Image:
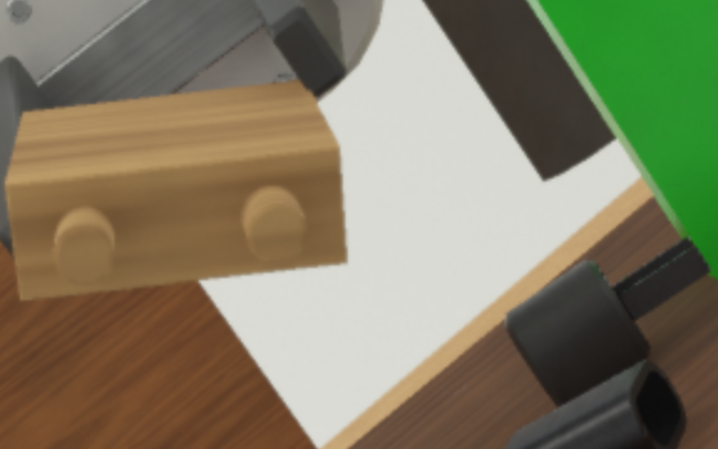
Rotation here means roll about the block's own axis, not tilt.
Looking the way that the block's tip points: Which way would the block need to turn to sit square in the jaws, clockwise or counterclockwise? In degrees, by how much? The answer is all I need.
Clockwise, 30°
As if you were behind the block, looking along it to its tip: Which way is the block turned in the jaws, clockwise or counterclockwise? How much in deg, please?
Counterclockwise, 30°
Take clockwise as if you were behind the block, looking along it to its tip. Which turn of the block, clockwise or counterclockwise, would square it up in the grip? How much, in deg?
Clockwise, 30°
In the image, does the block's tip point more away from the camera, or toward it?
Toward
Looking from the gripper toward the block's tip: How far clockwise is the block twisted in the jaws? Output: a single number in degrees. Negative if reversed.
-30
